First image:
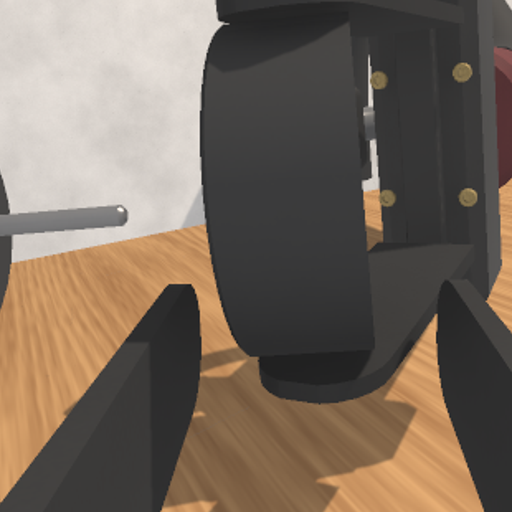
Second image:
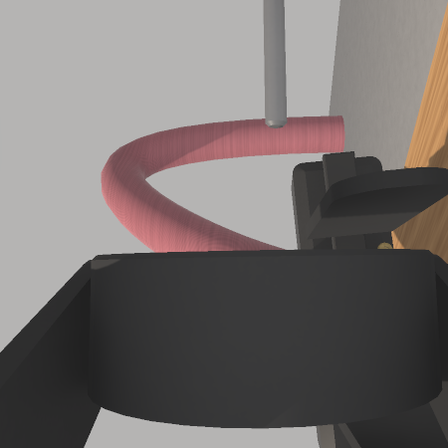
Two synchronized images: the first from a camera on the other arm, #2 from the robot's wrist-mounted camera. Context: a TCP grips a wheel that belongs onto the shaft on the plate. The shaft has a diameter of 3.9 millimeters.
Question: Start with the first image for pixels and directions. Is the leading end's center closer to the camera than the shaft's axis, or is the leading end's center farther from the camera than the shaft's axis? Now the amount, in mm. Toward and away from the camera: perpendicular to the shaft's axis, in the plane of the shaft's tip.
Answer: 1.6 mm closer
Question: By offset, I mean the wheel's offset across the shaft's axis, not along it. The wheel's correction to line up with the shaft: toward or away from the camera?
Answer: Away
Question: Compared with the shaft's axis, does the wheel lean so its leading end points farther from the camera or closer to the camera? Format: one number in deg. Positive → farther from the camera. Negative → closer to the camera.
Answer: 0.4
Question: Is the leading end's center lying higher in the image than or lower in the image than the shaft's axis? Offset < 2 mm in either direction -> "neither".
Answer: Higher
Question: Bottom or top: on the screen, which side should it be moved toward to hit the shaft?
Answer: bottom
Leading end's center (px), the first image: [243, 191]
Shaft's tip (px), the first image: [125, 215]
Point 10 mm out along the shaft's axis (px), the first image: [178, 210]
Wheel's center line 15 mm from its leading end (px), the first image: [326, 184]
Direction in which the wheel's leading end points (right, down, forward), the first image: [-0.99, 0.08, 0.08]
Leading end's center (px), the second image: [262, 253]
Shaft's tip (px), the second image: [276, 126]
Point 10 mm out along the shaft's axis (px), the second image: [277, 181]
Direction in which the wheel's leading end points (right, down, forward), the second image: [-0.02, -0.99, 0.15]
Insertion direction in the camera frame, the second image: [-0.01, -0.99, 0.15]
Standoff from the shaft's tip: 22.6 mm
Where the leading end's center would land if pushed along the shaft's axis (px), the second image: [260, 128]
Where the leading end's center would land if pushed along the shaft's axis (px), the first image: [120, 201]
